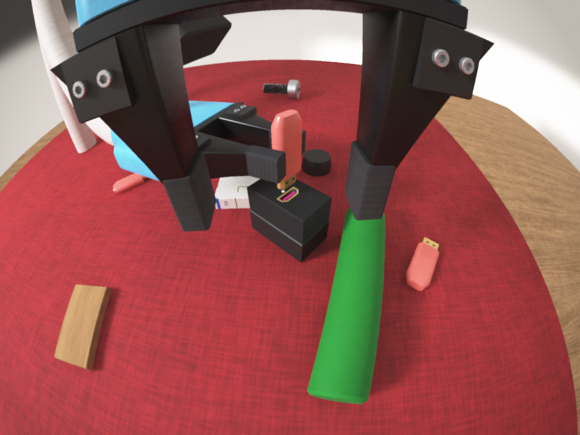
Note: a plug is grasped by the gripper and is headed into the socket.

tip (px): x=287, y=184
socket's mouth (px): x=289, y=195
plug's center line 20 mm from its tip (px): x=287, y=157
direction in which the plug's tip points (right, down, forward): [0.01, 0.68, 0.73]
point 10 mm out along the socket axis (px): x=289, y=182
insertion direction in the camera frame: [0.01, 0.68, 0.73]
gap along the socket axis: 7.5 mm
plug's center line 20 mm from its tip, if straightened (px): x=287, y=157
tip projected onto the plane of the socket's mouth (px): x=287, y=193
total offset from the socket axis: 1.8 mm
